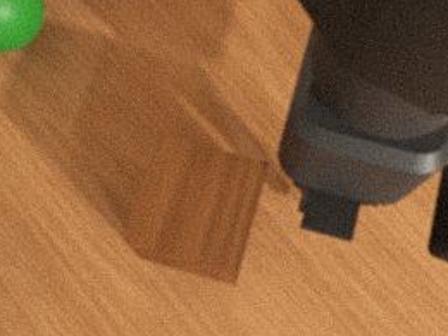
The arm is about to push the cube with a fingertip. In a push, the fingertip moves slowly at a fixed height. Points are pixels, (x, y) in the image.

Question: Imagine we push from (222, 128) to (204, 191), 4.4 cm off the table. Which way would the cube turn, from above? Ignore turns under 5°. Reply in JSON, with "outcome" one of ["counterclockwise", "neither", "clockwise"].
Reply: {"outcome": "neither"}
